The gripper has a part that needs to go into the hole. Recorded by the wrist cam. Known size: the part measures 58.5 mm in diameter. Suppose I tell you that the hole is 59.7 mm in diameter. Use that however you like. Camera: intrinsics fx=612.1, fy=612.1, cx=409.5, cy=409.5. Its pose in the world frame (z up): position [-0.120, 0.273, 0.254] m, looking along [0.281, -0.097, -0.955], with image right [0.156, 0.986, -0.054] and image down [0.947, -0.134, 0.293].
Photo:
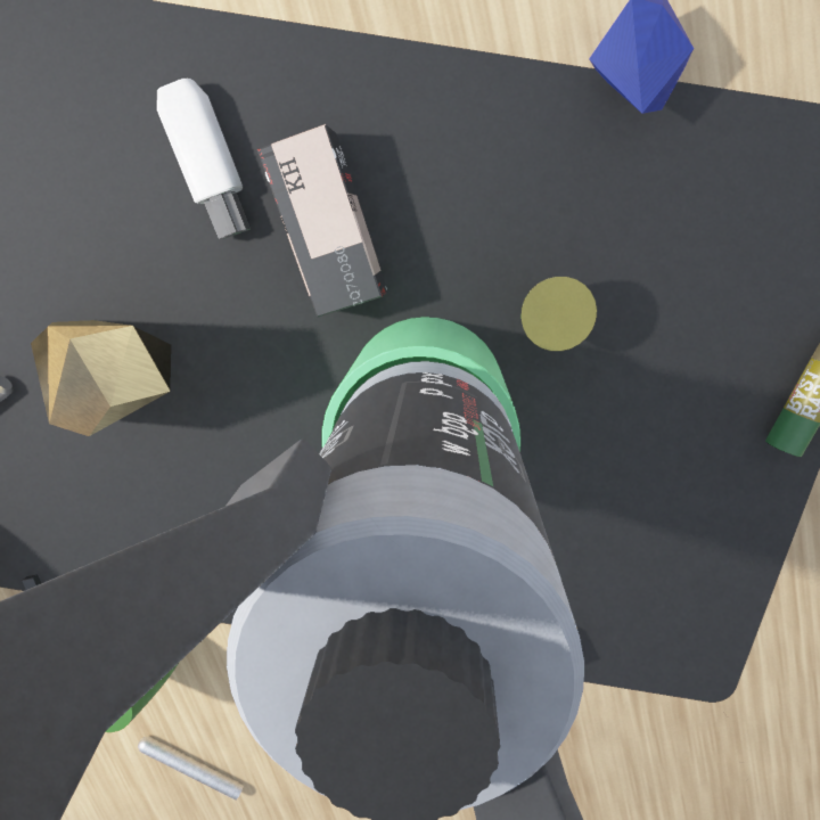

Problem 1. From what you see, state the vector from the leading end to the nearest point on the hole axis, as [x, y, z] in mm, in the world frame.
[-0.8, -1.1, 0.0]
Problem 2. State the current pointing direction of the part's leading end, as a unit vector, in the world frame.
[0.00, 0.00, -1.00]
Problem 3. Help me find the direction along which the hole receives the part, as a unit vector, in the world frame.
[0.00, 0.00, -1.00]
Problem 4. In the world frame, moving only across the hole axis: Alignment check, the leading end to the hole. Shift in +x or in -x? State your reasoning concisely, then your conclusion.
Move right ≈ -1.3 mm, along [0.24, 0.97, 0.00]
Move away from the camera ≈ -0.5 mm, along [0.97, -0.24, 0.00]
x: -1.3 × 0.24 + -0.5 × 0.97 = -0.8 mm
Answer: -x
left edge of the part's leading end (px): [343, 438]
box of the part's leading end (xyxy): [343, 366, 505, 519]
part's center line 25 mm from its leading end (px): [421, 476]
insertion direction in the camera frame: [0.05, -0.29, 0.95]
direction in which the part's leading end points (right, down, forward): [0.05, -0.29, 0.95]
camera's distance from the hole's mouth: 20.4 cm
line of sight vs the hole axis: 20 degrees
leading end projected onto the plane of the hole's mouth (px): [424, 446]
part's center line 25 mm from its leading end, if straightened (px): [421, 476]
